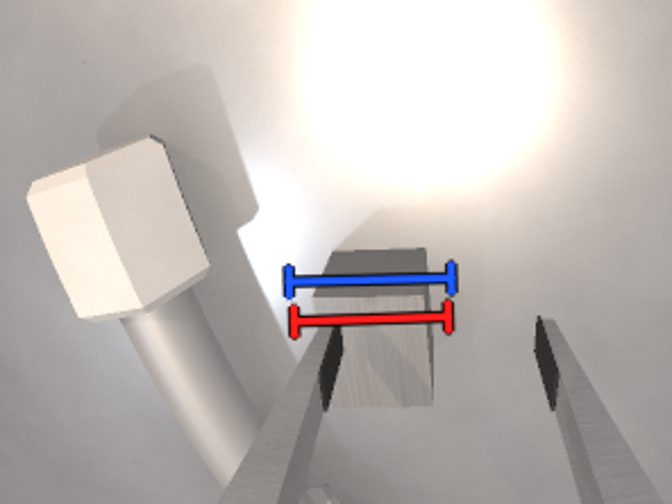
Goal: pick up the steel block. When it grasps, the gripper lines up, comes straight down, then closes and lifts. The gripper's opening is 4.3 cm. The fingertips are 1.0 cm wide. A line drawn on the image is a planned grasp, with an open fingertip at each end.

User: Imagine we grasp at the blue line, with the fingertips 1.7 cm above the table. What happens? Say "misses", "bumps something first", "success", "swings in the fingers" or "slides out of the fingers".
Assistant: success
